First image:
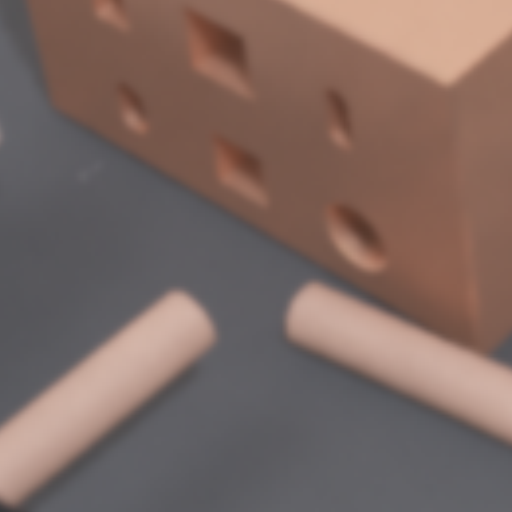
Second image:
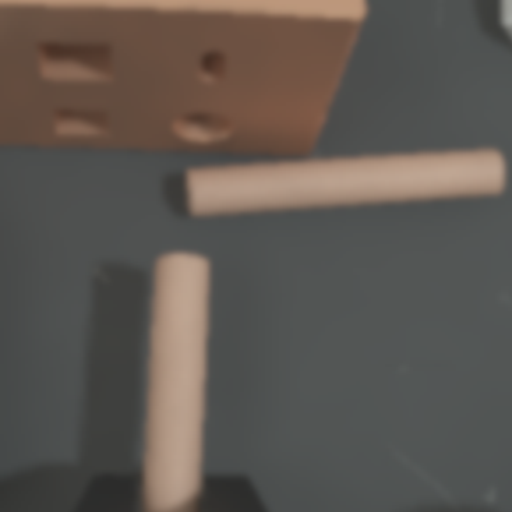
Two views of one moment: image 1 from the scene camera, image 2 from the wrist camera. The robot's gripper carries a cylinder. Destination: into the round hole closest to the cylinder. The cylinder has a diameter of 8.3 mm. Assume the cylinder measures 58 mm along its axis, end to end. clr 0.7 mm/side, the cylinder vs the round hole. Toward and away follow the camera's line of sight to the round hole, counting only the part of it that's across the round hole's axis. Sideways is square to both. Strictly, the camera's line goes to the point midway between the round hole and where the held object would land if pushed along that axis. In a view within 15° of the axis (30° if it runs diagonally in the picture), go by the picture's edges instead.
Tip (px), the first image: (191, 319)
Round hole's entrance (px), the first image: (355, 236)
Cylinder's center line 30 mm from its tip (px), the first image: (14, 462)
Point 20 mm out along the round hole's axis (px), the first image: (251, 327)
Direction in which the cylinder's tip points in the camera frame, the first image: [0.70, -0.56, 0.45]
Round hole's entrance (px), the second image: (204, 127)
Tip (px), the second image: (182, 263)
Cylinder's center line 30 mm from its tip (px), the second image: (173, 451)
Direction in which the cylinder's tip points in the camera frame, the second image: [0.04, -0.94, 0.34]
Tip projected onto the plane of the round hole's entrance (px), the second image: (186, 113)
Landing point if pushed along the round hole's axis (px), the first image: (332, 199)

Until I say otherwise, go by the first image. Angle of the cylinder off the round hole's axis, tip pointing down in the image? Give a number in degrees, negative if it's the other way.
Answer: +1

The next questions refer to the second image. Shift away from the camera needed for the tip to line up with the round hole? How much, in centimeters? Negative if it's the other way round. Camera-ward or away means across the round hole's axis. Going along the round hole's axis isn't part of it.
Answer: +0.5
